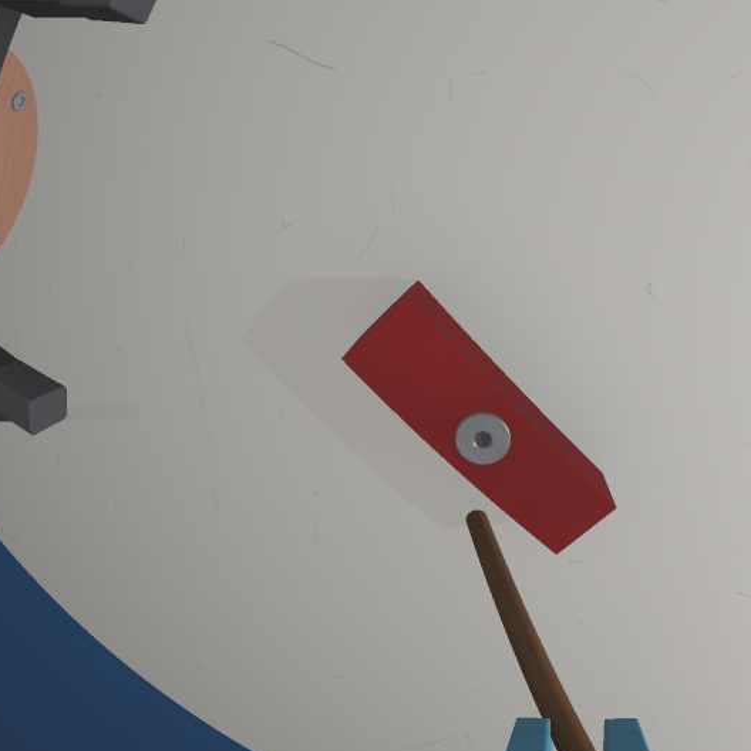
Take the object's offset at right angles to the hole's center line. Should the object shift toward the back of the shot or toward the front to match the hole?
Toward the back
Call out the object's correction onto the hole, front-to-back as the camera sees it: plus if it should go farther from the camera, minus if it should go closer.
+2 mm
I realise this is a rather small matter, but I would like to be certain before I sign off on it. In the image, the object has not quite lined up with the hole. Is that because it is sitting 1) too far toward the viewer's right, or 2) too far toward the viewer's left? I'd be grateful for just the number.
2
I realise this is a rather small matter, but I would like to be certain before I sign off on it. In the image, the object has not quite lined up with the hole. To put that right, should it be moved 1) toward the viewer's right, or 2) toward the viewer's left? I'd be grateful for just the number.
1
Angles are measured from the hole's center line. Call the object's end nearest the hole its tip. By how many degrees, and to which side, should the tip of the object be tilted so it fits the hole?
12° to the right
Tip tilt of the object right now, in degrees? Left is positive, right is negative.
+12°
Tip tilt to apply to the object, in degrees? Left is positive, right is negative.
-12°
